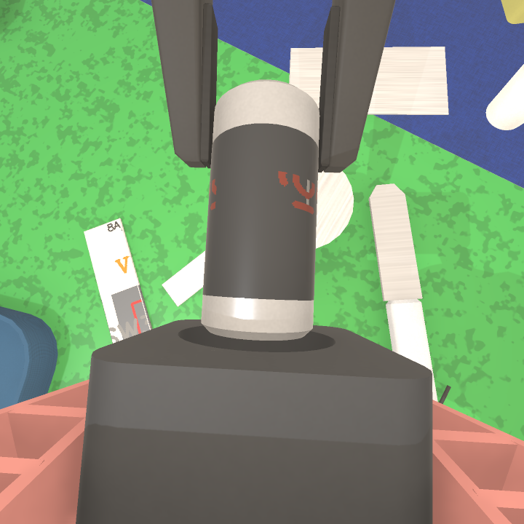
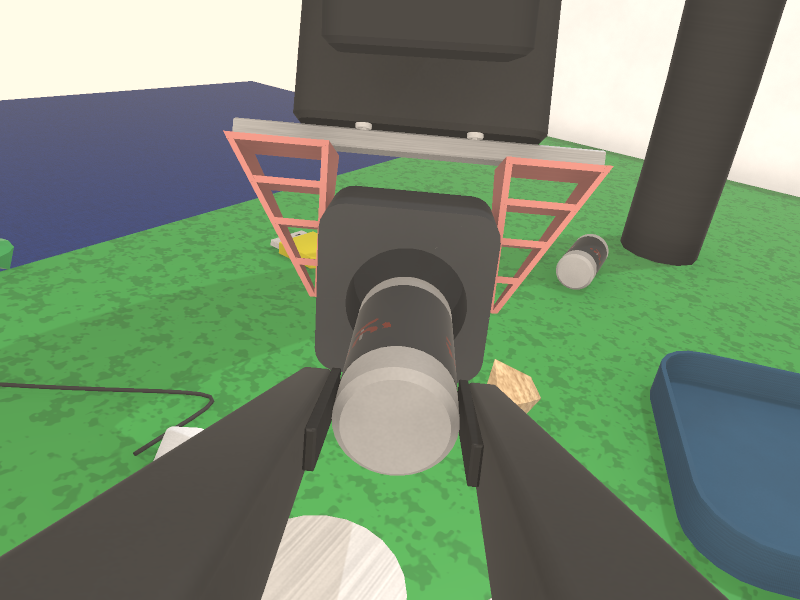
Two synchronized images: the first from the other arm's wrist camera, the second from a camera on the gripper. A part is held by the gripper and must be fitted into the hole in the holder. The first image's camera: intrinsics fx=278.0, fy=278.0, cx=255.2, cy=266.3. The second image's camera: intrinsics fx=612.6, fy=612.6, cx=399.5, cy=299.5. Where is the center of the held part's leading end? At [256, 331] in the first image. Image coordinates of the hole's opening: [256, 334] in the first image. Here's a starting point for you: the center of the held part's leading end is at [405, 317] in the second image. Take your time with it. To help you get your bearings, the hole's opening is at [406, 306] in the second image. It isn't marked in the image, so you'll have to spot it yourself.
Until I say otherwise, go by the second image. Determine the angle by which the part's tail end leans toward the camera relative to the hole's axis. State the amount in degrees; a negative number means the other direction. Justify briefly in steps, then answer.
If it were straight, the part would be seen about 24° from end-on
It's seen about 24° from end-on
Its tail end leans 24 - 24 = 0°
So: 0
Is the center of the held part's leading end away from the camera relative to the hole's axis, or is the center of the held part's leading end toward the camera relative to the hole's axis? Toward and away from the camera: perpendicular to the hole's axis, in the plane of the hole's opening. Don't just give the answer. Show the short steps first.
The second image: leading end at [405, 317], hole at [406, 306]
The first image: leading end at [256, 331], hole at [256, 334]
Let g be the gap along the axis, d the offset away from the second image's camera, and s the offset to the right in the second image
s ≈ 0.1 mm
In the second image it looks 3.5 mm out along the axis: 0.39 g + 0.92 d = 3.5
In the first image it looks 0.7 mm out along the axis: 0.99 g + 0.16 d = 0.7
Solving: g = 0.1 mm, d = 3.8 mm
So: Away
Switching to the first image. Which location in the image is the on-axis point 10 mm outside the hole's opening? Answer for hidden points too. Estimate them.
[258, 294]
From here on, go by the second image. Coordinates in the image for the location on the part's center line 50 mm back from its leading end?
[397, 404]
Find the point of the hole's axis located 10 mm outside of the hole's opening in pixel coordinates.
[404, 319]
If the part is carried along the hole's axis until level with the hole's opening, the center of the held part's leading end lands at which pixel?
[405, 317]
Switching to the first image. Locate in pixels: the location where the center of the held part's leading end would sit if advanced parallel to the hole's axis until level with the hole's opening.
[256, 332]
